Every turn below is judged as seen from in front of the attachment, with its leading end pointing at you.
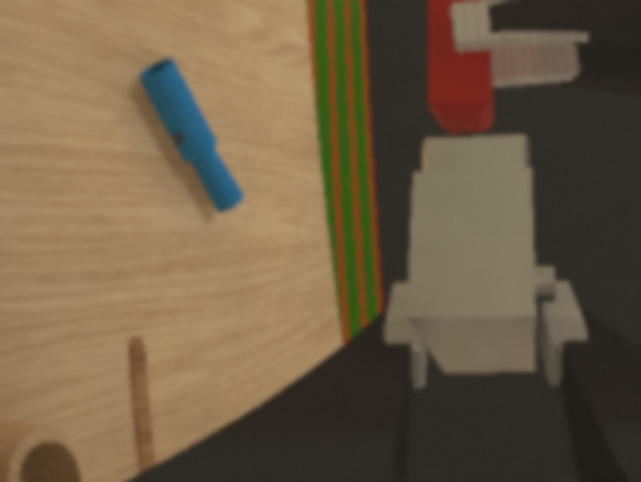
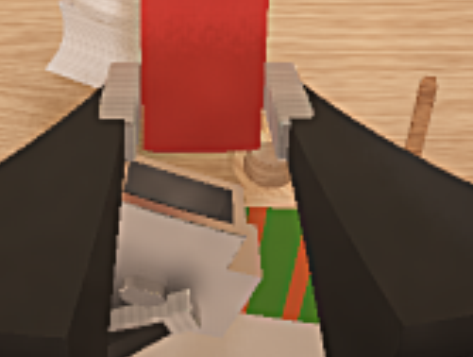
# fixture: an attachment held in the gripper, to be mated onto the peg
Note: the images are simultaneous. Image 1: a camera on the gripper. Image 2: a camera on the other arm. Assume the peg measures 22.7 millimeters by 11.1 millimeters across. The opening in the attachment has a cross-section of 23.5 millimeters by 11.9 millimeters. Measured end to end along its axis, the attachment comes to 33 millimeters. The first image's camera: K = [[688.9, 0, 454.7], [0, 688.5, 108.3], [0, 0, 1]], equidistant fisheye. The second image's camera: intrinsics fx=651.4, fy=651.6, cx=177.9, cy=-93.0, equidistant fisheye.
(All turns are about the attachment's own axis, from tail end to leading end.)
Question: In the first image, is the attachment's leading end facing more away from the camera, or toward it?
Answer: away
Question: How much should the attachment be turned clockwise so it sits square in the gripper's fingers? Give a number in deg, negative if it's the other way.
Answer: -6
